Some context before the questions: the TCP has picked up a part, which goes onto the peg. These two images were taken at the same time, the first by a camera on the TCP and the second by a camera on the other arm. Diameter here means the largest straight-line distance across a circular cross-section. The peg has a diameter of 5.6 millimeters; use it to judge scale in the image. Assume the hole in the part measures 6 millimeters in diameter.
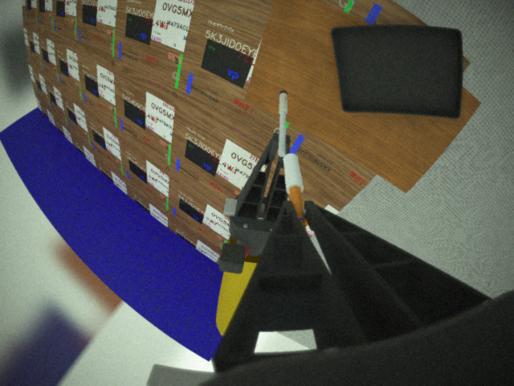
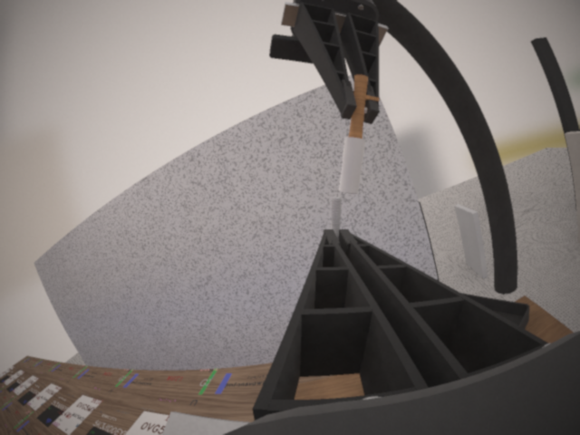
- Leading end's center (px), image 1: (290, 158)
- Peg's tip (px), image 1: (281, 154)
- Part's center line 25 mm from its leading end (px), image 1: (294, 183)
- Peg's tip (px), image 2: (336, 197)
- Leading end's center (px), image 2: (348, 192)
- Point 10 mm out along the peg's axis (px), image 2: (337, 180)
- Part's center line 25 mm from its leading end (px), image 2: (354, 149)
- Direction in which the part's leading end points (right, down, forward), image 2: [-0.11, 0.97, 0.22]
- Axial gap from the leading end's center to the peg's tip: 3.1 mm
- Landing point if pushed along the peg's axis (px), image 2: (348, 197)
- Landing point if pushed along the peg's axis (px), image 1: (290, 155)

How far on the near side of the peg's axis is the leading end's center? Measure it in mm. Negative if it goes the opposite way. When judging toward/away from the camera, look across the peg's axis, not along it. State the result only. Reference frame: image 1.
-1.4

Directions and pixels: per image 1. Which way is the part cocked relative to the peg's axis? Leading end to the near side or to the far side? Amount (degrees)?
1 degree to the near side

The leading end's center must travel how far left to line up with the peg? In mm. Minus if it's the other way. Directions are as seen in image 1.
6.8

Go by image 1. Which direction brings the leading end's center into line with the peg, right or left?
Left

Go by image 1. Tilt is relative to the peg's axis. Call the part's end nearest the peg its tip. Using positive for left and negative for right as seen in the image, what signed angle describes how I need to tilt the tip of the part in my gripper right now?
-6°

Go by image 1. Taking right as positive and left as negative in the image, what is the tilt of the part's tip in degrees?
-6°
